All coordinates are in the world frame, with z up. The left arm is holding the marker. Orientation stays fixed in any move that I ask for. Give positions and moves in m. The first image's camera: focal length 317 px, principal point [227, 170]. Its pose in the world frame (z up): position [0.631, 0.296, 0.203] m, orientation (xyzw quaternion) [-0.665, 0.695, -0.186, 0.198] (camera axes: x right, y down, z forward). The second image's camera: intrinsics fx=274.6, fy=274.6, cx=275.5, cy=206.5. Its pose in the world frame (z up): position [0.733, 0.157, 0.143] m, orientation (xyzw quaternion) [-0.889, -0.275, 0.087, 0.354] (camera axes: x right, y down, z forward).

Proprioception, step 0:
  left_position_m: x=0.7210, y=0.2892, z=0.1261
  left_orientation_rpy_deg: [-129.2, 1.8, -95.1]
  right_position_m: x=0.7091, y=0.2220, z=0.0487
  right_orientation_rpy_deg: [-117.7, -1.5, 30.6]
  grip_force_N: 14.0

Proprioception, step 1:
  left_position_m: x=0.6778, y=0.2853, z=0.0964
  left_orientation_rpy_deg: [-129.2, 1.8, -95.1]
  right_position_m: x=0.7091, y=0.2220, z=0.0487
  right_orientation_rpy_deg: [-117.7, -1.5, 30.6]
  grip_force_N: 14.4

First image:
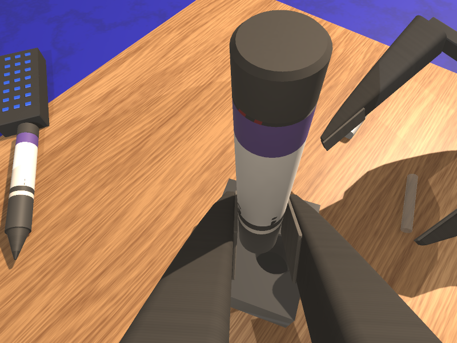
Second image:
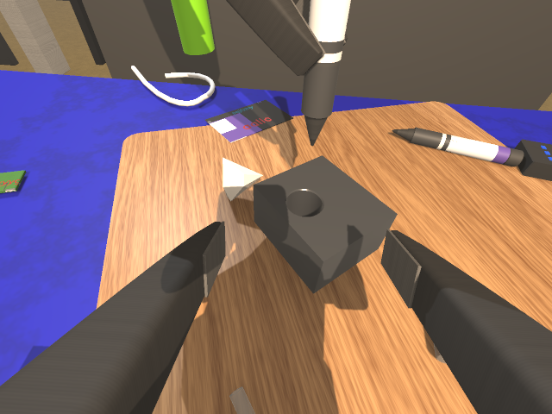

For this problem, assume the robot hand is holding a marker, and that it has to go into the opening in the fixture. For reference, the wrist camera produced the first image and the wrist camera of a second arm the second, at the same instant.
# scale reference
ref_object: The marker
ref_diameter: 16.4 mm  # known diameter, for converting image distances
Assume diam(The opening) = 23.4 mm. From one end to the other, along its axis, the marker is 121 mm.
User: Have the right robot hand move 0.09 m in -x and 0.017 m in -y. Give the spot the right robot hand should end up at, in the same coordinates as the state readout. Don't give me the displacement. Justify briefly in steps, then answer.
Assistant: Now at x=0.7091, y=0.2220, z=0.0487
Move by x=-0.0900, y=-0.0170, z=0.0000
x: 0.7091 - 0.0900 = 0.6191
y: 0.2220 - 0.0170 = 0.2050
z: 0.0487 + 0.0000 = 0.0487
So: x=0.6191, y=0.2050, z=0.0487
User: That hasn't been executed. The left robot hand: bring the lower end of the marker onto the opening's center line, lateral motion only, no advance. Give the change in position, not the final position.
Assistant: x=0.0067, y=-0.0133, z=0.0000
